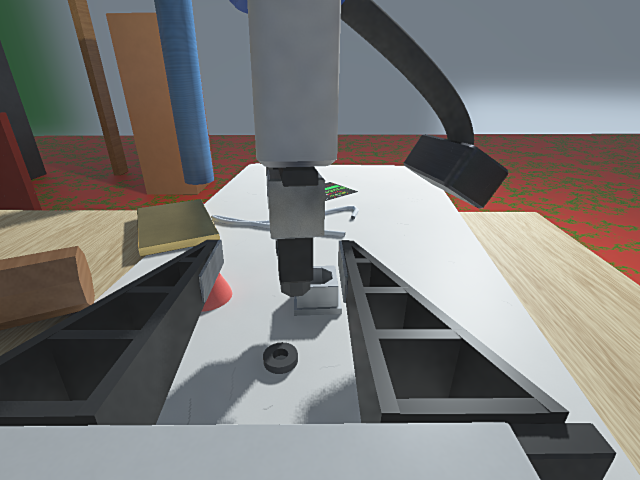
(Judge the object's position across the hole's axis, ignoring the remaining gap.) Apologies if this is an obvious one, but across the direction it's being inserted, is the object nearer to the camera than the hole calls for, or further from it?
nearer
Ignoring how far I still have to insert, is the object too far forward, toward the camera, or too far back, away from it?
It's too far forward.
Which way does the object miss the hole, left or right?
left
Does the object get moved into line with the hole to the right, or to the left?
right
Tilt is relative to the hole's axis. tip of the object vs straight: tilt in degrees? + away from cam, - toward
+6°
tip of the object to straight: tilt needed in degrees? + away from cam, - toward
-6°
